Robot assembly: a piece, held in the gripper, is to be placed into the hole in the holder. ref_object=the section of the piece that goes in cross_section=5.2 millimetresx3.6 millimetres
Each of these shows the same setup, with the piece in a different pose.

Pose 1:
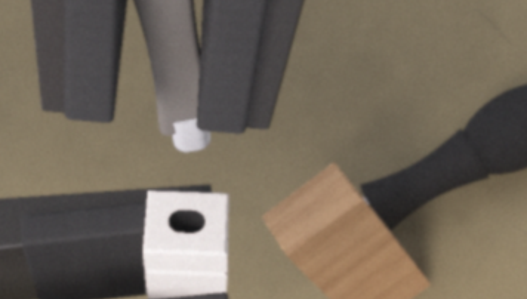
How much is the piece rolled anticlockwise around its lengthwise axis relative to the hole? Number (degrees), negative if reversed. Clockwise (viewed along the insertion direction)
10
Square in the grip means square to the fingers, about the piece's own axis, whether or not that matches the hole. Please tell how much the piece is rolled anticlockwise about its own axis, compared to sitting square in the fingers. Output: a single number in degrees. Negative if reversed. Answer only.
11
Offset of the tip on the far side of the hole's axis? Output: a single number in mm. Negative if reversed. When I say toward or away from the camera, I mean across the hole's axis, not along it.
2.0
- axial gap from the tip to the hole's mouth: 19.6 mm

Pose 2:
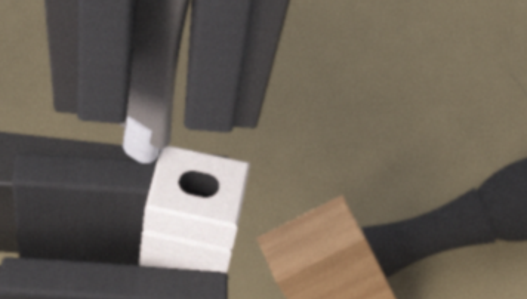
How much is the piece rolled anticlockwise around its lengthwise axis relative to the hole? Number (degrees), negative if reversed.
-23
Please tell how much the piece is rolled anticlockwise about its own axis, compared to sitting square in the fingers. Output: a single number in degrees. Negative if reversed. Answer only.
-31
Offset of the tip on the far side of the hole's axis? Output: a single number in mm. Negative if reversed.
4.1
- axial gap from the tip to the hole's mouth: 0.6 mm

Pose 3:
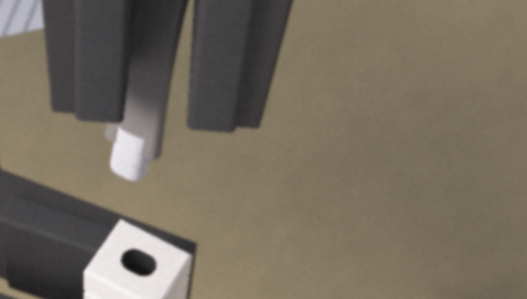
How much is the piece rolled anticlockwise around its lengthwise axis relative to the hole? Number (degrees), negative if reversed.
0
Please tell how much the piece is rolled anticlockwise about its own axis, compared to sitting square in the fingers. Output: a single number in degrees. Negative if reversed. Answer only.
-25
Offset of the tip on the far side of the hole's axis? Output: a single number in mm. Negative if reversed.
2.0
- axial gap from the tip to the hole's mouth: 22.1 mm

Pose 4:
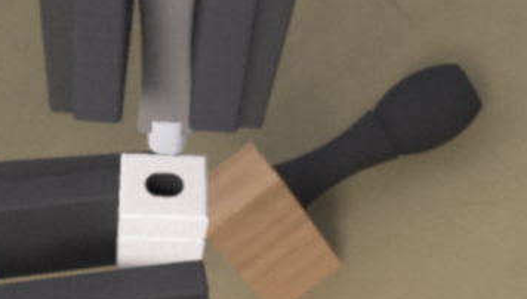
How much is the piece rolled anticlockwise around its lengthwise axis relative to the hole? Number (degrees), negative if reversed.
-4
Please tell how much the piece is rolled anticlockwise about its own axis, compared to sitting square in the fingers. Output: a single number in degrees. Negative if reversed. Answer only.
0
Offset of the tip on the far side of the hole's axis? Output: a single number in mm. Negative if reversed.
1.2
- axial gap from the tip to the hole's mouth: 9.2 mm

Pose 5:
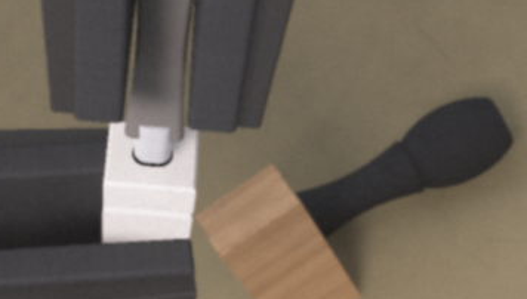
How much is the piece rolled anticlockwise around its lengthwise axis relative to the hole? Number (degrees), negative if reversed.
0
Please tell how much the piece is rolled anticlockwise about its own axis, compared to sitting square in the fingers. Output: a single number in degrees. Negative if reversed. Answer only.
0
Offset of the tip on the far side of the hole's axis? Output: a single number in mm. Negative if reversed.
0.0
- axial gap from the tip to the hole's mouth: 0.4 mm
